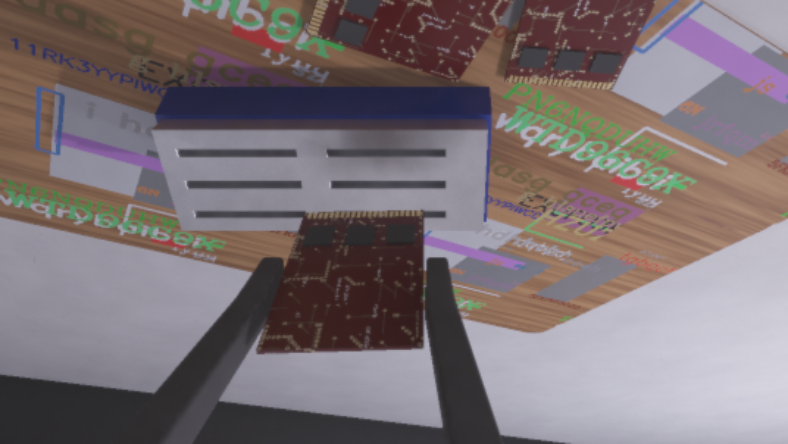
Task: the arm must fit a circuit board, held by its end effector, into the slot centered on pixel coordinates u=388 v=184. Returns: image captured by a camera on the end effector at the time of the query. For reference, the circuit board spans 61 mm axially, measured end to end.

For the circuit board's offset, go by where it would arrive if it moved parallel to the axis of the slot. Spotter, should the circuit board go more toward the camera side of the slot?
Yes

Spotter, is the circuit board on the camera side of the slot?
No

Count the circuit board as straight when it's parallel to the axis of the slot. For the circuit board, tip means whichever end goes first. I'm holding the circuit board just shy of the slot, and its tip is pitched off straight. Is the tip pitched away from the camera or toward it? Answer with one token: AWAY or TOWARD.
AWAY

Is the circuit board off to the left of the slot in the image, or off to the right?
It's off to the left.

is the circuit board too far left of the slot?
yes

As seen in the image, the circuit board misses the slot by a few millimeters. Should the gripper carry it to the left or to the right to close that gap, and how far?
To the right, 7 mm
